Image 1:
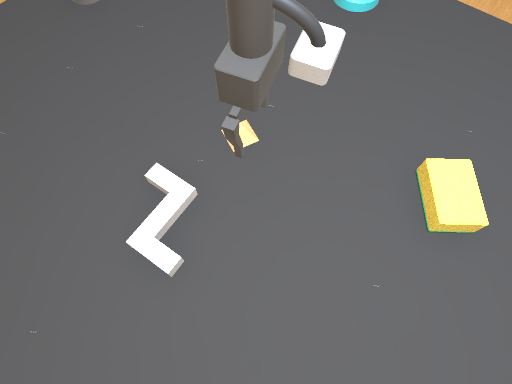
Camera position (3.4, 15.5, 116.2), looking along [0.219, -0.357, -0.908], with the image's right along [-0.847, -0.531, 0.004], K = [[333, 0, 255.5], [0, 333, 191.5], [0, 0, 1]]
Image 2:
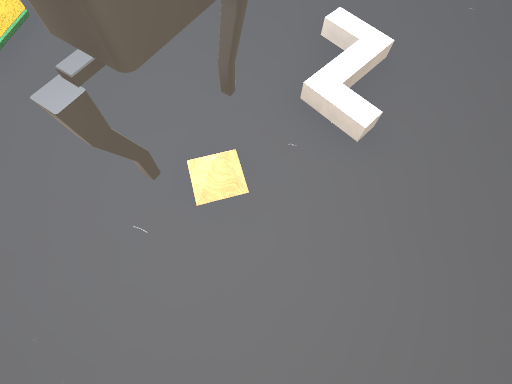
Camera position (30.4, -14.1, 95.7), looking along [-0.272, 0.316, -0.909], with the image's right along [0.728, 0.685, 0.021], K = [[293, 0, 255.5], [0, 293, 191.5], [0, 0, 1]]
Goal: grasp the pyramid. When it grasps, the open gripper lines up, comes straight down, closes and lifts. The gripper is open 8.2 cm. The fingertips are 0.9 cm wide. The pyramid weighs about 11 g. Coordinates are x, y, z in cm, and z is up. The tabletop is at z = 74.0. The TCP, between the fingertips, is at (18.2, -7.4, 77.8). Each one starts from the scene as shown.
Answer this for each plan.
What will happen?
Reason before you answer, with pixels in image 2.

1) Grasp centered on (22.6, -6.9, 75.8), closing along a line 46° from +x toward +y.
Open fingertips: (187, 176) and (294, 172)
Their height above the table: 1.8 cm
Way in: clear.
The fingers overlap it by 0.7 cm from their tips.
They meet a corner or a slope.
That's too steep for friction to hold.
Answer: It slips out as the fingers close.

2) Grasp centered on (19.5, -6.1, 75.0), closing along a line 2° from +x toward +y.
Open fingertips: (187, 121) and (258, 178)
Their height above the table: 1.0 cm
Way in: clear.
The fingers overlap it by 0.6 cm from their tips.
They meet a corner or a slope.
That's too steep for friction to hold.
Answer: It slips out of the fingers as they lift.
